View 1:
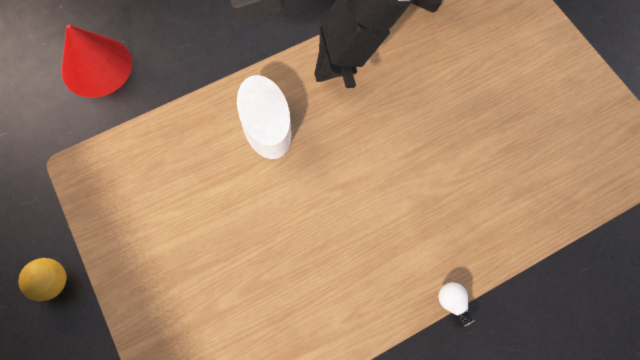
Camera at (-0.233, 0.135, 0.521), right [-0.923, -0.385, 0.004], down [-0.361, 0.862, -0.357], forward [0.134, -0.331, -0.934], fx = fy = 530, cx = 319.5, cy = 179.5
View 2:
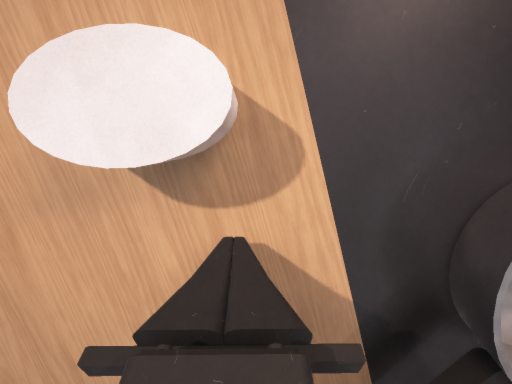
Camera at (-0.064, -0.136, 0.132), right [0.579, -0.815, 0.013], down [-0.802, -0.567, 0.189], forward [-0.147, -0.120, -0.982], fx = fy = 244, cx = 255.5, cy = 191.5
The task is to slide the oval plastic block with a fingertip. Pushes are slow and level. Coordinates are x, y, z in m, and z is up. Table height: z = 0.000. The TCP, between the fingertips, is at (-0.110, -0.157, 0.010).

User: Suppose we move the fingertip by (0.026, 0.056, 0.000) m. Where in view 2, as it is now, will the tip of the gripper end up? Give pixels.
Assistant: (169, 137)

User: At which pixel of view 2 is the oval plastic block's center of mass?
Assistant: (141, 106)

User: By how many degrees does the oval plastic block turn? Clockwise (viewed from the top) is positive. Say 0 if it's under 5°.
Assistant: 0

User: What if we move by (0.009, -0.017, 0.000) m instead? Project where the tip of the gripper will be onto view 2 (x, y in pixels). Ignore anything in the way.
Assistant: (270, 244)

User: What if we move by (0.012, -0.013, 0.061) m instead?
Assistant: (280, 316)

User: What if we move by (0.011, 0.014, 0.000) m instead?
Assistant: (223, 209)
